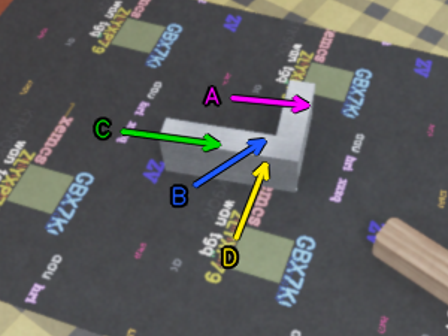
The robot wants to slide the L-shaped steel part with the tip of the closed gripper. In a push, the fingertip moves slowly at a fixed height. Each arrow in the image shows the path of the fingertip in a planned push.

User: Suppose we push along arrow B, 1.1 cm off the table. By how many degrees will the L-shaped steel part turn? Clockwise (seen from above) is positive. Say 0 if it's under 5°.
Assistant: 26
